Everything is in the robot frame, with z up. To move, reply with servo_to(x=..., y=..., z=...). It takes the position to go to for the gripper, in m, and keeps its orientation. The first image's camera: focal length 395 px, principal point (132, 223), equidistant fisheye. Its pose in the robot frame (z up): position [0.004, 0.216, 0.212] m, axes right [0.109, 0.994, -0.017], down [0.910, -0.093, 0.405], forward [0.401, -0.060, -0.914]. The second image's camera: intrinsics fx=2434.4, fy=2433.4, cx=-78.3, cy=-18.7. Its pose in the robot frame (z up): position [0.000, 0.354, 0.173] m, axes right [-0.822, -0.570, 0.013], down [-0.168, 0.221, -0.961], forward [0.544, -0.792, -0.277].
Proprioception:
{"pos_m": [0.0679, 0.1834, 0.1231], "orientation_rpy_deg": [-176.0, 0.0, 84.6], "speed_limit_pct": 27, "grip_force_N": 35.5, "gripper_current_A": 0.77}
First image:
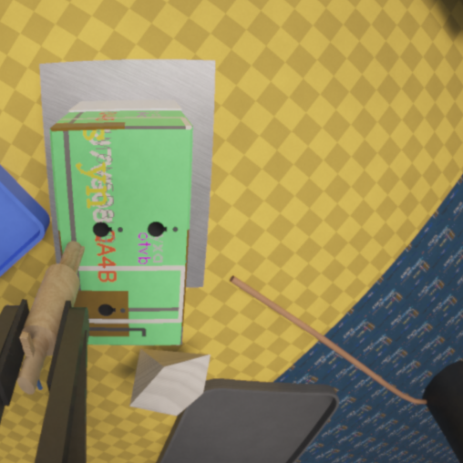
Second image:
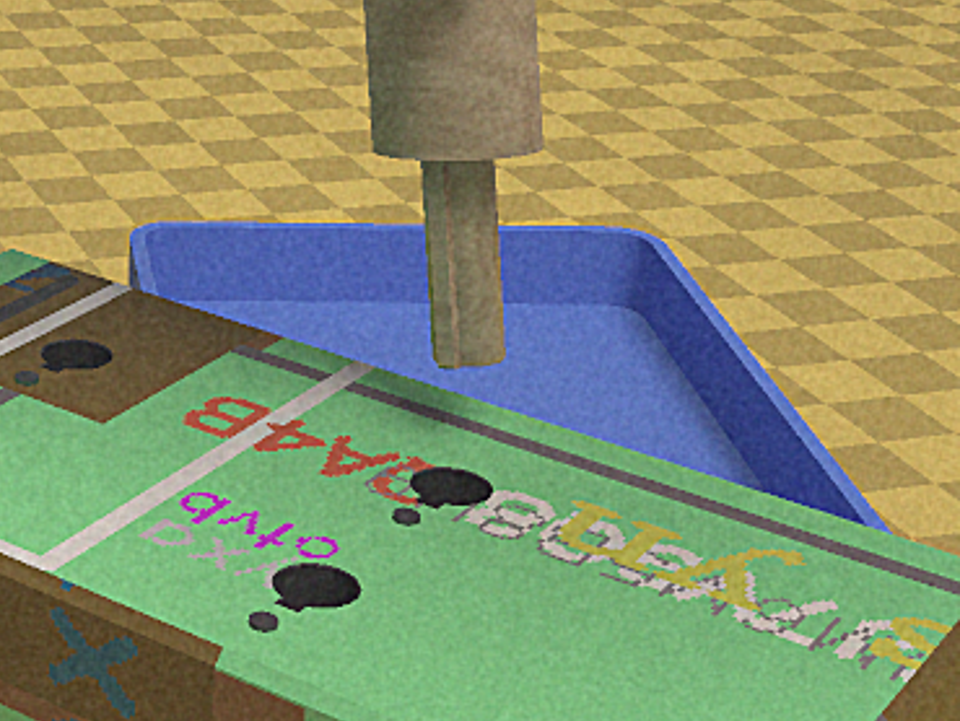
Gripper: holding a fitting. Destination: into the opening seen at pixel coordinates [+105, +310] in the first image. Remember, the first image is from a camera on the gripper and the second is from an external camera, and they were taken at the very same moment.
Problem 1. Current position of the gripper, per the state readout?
[0.0679, 0.1834, 0.1231]

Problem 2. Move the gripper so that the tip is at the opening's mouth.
servo_to(x=0.0996, y=0.1893, z=0.1170)

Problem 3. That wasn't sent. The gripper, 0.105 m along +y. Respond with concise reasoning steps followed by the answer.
Now at [0.0679, 0.1834, 0.1231]
Move by [0.0000, 0.1050, 0.0000]
x: 0.0679 + 0.0000 = 0.0679
y: 0.1834 + 0.1050 = 0.2884
z: 0.1231 + 0.0000 = 0.1231
=> servo_to(x=0.0679, y=0.2884, z=0.1231)
